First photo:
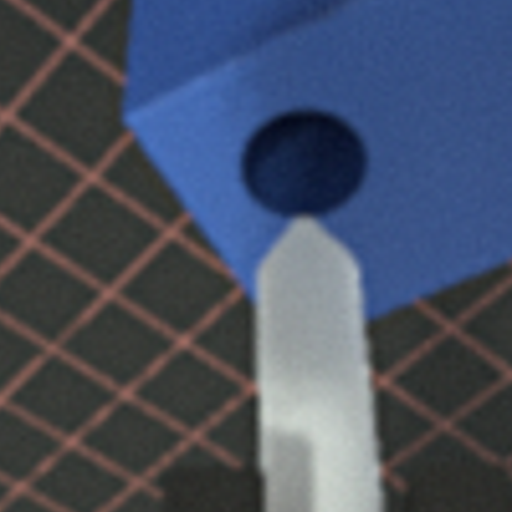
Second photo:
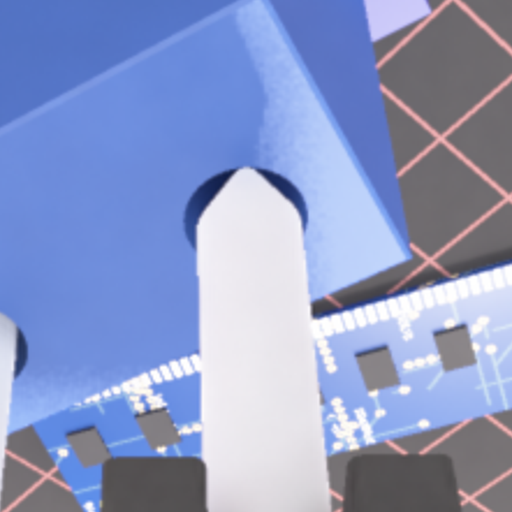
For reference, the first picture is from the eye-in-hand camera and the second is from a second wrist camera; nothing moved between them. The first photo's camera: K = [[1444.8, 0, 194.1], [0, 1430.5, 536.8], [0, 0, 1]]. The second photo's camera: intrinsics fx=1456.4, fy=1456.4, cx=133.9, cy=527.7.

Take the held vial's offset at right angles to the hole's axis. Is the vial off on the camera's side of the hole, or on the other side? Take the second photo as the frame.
the camera's side
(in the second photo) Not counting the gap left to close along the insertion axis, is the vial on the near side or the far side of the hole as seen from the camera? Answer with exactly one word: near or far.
near
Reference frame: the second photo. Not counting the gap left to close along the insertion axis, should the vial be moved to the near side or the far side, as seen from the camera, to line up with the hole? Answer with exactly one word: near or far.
far
